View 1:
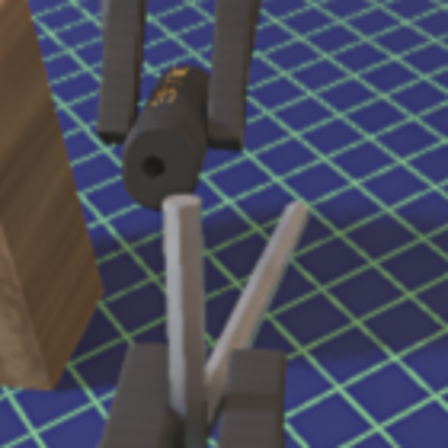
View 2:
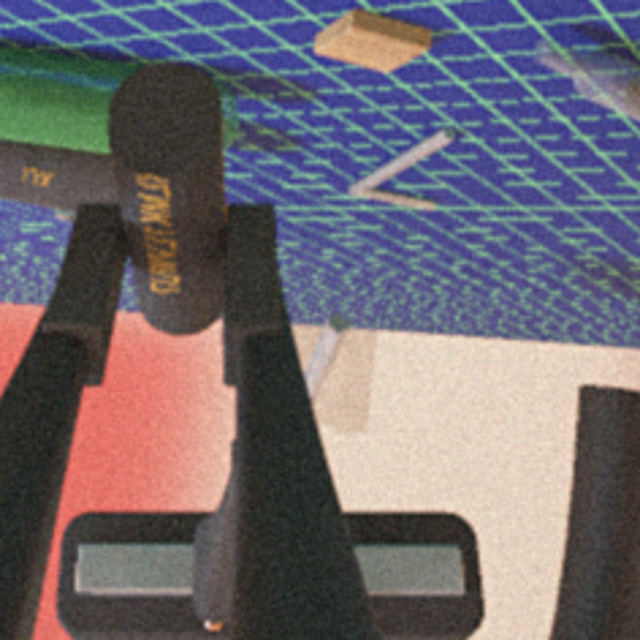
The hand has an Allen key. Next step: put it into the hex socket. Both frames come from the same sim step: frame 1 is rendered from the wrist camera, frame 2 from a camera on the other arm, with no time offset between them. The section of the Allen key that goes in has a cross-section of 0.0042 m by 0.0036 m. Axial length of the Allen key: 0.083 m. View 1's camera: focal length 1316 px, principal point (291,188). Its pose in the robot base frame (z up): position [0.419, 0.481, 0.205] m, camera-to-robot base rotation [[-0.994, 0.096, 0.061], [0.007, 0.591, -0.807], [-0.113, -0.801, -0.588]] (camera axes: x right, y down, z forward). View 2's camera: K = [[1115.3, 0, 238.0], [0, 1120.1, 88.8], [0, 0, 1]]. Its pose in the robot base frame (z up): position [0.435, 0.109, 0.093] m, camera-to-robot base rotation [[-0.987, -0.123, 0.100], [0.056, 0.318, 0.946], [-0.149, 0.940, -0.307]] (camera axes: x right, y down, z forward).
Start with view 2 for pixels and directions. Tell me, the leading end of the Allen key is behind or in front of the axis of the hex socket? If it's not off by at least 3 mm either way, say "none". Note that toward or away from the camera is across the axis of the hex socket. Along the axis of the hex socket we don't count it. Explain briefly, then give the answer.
View 2: tip at (339,323), hex socket at (175,290)
View 1: tip at (297,212), hex socket at (152,166)
Let g be the gap along the axis, d the offset away from view 2's camera, and s the offset to the right in view 2
s ≈ 26.9 mm
In view 2 it looks 9.2 mm out along the axis: 0.44 g - 0.88 d + 0.15 s = 9.2
In view 1 it looks -2.5 mm out along the axis: 0.33 g + 0.87 d - 0.36 s = -2.5
Solving: g = 16.1 mm, d = 2.2 mm
Final answer: none
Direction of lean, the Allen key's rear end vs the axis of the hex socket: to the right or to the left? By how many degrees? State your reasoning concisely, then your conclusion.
Tip at (339,323)
20 mm back along its center line: (318,370)
If it were straight, that would be at (332,369)
The difference has a component of 13.9 px to the left
At about 5.43 px/mm, that's 13.9 / 5.43 = 2.6 mm
Its rear end leans asin(2.6 / 20) = 7° that way, so its tip points to the right
Final answer: 7° left
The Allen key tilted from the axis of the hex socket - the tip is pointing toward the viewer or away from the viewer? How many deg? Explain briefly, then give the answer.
Tip at (339,323)
20 mm back along its center line: (318,370)
If it were straight, that would be at (332,369)
The difference has a component of 1.1 px toward the viewer
At about 5.19 px/mm, that's 1.1 / 5.19 = 0.2 mm
Its rear end leans asin(0.2 / 20) = 1° that way, so its tip points away from the viewer
Final answer: 1° away
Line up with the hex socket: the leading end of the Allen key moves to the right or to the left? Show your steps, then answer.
Tip at (339,323), hex socket at (175,290)
Gap along the axis ≈ 16.0 mm
Pushed straight in, it lands at (345,280)
Its miss has a component of 169.8 px to the right
Scale that way ≈ 6.32 px/mm
Offset = 169.8 / 6.32 = 26.9 mm
Final answer: Left
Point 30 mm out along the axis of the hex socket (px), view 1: (129,222)
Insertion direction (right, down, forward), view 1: [0.03, -0.32, 0.95]
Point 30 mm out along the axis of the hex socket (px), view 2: (184,365)
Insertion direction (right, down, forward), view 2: [-0.01, -0.59, -0.81]
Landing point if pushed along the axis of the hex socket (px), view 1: (299,182)
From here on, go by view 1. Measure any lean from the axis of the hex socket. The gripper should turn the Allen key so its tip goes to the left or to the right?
So the tip goes to the left.
